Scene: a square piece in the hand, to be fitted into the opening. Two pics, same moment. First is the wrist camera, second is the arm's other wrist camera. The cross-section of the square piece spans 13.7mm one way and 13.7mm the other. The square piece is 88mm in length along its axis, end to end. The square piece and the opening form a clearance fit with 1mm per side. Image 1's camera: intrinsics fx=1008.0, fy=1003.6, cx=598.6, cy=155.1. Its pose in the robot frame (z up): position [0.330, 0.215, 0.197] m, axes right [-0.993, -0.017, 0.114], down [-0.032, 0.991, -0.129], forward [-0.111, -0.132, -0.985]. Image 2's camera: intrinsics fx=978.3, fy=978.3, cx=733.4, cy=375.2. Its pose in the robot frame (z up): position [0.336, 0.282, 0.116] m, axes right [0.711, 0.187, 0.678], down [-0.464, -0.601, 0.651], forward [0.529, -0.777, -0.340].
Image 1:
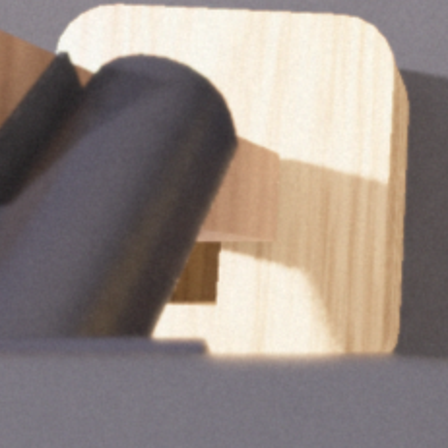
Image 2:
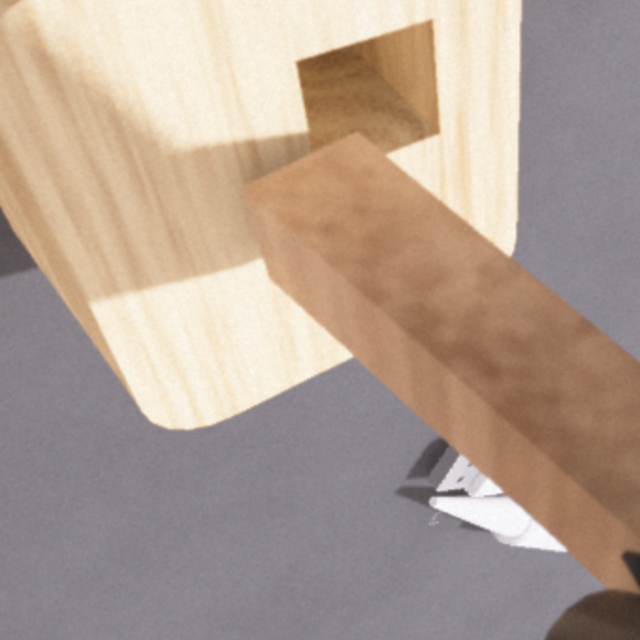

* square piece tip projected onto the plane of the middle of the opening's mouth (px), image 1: (237, 198)
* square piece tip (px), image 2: (312, 206)
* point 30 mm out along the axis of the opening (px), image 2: (544, 271)
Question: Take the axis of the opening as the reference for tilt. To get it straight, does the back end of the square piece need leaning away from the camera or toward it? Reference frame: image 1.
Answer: Toward the camera
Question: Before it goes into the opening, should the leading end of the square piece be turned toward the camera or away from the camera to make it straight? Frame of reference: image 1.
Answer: away
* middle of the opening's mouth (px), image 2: (374, 101)
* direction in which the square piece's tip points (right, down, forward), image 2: [-0.75, -0.60, 0.27]
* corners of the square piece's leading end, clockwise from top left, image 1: (192, 153), (280, 153), (276, 241), (187, 241)
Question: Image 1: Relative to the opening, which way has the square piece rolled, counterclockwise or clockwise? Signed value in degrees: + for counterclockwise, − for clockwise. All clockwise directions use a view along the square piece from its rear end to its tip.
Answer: 1.0
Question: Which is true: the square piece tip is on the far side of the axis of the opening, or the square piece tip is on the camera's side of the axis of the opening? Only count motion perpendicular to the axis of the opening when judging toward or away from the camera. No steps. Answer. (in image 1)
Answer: camera's side
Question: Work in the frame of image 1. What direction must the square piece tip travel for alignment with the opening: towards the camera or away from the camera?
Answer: away
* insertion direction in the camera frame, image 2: [-0.68, -0.65, 0.34]
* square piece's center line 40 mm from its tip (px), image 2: (571, 430)
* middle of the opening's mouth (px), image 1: (168, 254)
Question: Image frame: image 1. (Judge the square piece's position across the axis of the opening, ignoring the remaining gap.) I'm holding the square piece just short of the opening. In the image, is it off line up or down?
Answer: up
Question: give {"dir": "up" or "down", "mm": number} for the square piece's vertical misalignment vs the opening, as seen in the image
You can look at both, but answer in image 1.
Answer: {"dir": "up", "mm": 10.7}
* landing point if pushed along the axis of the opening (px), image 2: (302, 195)
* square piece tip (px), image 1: (233, 197)
